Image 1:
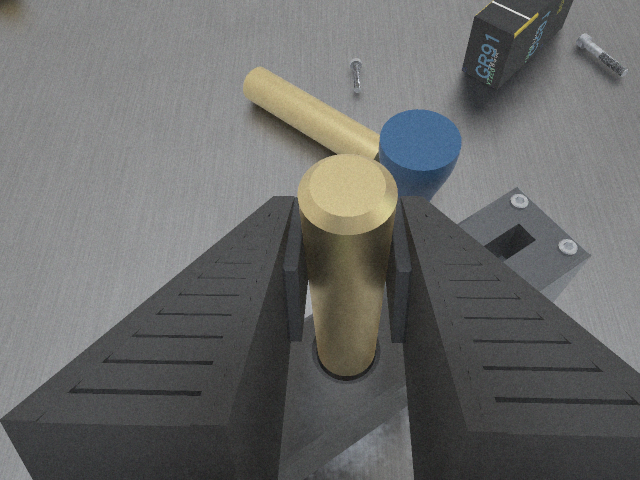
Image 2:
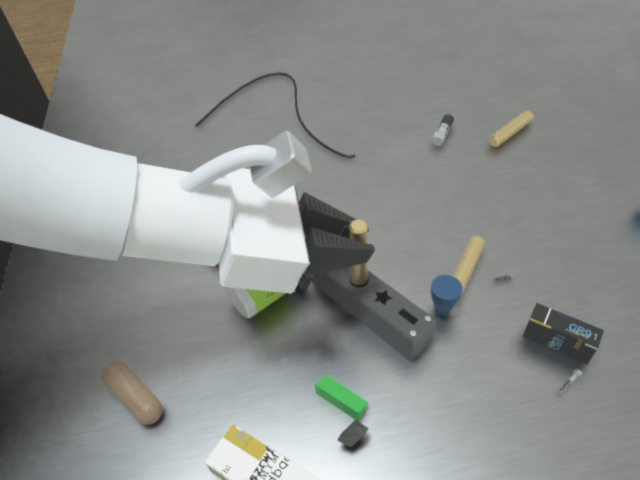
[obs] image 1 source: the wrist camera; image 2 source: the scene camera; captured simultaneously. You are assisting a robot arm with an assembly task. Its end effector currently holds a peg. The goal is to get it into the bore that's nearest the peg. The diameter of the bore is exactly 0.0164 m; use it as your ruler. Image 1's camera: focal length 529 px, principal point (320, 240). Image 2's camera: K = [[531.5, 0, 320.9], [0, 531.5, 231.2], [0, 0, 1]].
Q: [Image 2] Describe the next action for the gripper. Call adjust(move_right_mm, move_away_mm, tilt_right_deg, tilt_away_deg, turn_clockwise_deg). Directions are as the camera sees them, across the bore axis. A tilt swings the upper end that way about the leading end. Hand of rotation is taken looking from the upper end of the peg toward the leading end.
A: adjust(0.1, 0.1, 0, 0, 0)
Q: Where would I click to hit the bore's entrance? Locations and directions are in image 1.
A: (345, 350)
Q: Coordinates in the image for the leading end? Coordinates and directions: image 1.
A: (346, 350)
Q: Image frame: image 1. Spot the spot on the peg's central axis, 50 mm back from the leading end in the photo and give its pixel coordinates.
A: (346, 263)
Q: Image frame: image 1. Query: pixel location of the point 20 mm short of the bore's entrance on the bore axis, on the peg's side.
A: (346, 322)
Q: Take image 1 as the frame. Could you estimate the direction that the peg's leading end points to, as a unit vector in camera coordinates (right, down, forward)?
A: [0.04, 0.51, 0.86]
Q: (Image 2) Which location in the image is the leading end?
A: (358, 279)
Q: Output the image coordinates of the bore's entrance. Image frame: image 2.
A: (358, 279)
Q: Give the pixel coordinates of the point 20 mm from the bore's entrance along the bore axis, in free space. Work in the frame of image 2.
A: (358, 266)
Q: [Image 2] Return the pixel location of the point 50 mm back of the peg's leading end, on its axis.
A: (358, 244)
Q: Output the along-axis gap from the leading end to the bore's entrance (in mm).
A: 0 mm
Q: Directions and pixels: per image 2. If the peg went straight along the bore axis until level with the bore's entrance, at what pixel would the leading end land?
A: (358, 279)
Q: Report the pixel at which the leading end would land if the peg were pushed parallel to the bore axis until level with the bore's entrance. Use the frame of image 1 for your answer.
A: (346, 350)
